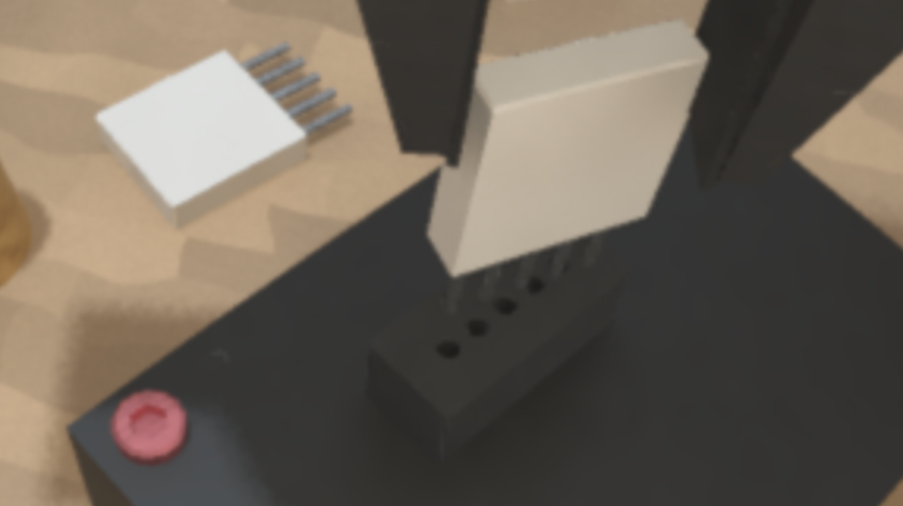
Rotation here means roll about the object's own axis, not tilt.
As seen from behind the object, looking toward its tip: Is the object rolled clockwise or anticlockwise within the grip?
Anticlockwise

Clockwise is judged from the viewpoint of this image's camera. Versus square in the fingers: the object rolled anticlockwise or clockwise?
Anticlockwise

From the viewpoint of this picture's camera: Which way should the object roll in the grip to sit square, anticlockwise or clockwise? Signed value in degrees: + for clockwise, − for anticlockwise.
+26

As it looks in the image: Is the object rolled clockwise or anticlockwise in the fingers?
Anticlockwise
